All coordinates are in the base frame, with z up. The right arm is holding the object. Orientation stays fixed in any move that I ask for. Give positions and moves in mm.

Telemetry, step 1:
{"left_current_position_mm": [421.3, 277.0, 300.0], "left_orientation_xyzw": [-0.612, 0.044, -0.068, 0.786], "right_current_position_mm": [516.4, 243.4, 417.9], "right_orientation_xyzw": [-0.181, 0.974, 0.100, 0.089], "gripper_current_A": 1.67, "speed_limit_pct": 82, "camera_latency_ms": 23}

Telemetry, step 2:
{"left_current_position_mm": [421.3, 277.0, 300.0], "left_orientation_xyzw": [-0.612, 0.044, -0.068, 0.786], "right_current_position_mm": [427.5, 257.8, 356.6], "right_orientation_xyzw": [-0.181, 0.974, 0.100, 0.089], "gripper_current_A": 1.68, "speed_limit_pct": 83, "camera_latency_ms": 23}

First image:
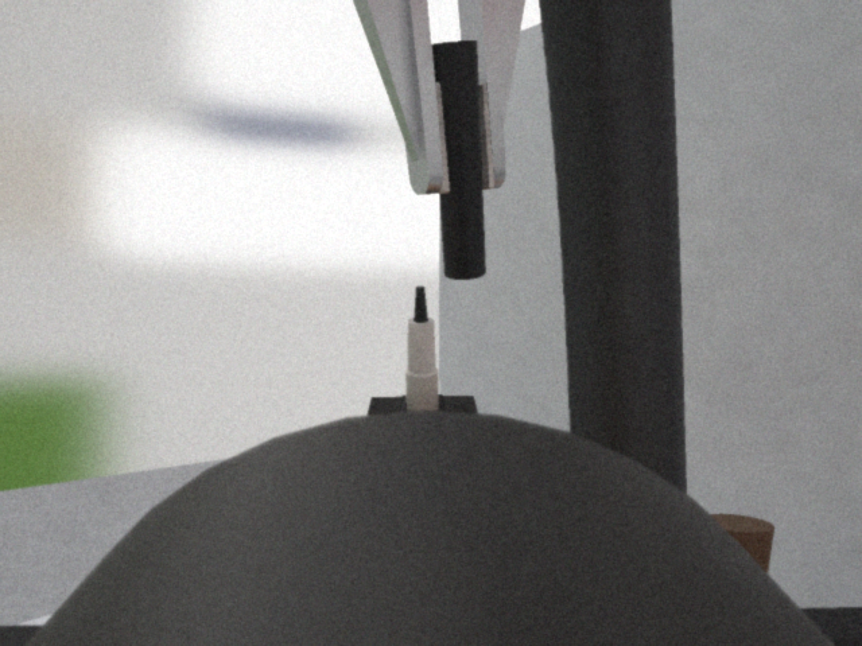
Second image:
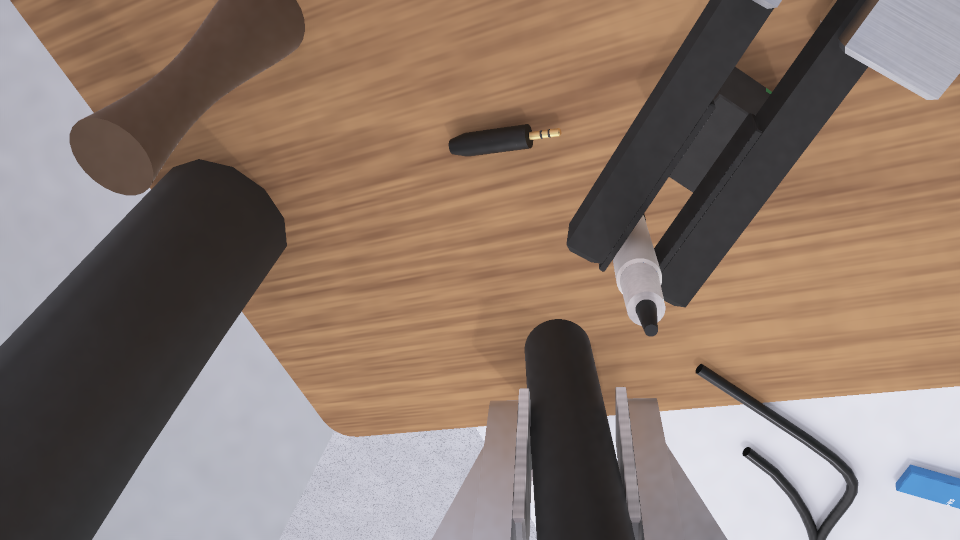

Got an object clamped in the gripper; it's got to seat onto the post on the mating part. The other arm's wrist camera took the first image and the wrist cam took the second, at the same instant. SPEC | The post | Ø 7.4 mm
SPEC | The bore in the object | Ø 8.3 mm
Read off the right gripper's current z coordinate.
356.6 mm
